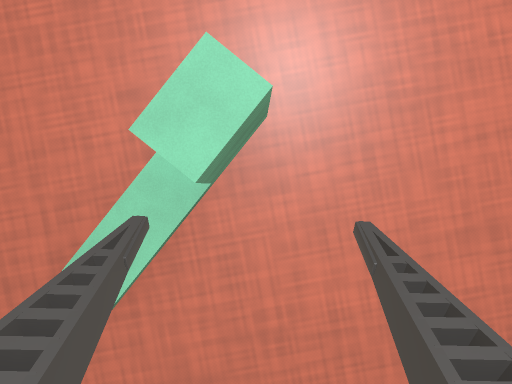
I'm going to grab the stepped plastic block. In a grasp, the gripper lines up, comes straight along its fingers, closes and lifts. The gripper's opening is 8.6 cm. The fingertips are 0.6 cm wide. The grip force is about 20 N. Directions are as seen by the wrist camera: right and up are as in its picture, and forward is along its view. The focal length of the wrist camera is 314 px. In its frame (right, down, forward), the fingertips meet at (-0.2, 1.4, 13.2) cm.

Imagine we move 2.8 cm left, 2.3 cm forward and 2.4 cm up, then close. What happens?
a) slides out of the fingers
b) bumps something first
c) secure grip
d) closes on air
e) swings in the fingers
a
